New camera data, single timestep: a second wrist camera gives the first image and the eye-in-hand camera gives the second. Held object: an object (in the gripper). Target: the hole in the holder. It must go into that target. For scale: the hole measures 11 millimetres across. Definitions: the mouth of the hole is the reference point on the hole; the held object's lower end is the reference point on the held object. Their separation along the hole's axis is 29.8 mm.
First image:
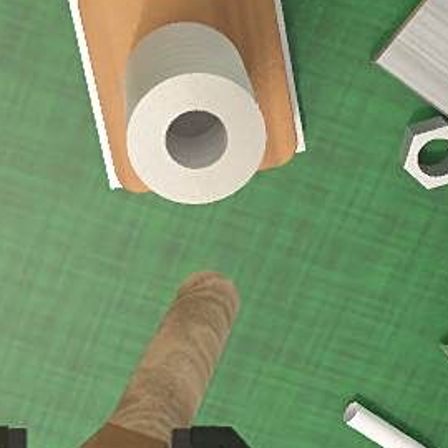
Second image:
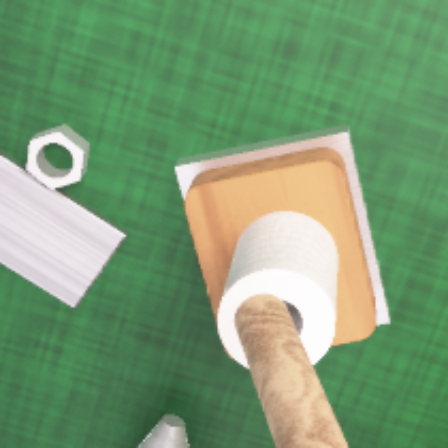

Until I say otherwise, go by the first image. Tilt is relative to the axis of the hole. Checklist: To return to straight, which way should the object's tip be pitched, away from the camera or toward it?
The tip should be pitched 7° toward the camera.
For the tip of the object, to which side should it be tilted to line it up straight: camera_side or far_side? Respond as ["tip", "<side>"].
["tip", "camera_side"]
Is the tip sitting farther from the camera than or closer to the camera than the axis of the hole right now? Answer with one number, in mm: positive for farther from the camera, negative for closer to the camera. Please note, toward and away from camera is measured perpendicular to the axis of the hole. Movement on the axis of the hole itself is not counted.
15
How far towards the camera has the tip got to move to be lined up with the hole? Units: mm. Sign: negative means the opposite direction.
15
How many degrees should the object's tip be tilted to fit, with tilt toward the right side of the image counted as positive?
-14°
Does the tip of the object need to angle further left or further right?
Further left
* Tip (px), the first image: (208, 299)
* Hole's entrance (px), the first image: (196, 139)
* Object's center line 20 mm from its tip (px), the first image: (182, 354)
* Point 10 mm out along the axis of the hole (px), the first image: (200, 160)
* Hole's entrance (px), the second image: (276, 323)
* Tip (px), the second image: (261, 318)
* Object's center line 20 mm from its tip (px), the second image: (284, 377)
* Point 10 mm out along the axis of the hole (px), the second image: (272, 345)
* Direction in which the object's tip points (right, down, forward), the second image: [-0.26, -0.39, 0.88]
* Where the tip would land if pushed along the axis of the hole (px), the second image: (273, 253)
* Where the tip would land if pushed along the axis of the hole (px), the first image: (195, 221)
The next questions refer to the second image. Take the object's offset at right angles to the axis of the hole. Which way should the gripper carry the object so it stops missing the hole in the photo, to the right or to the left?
It should carry it to the right.
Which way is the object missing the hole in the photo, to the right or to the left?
It's missing it to the left.
